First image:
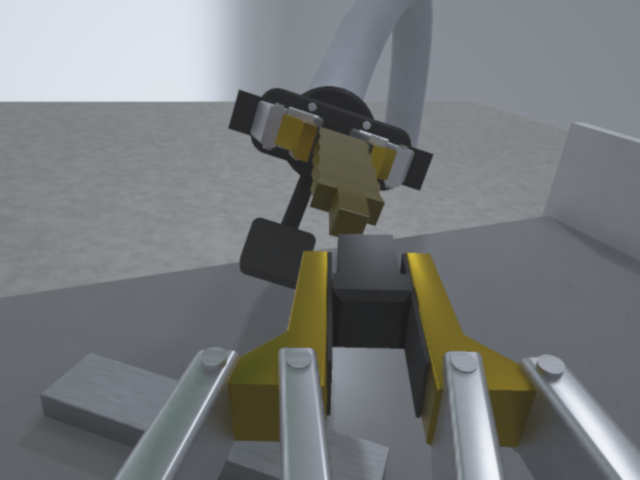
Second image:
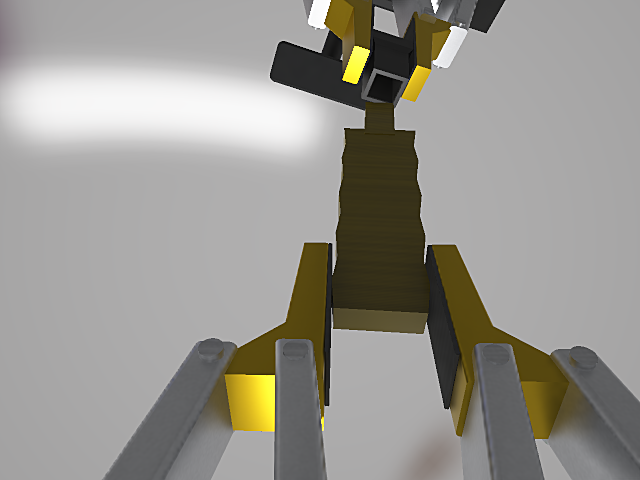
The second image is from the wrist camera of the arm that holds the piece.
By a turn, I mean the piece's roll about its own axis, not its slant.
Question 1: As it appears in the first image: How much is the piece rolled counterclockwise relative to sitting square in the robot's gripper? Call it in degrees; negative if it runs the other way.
0

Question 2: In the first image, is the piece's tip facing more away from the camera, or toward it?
Toward
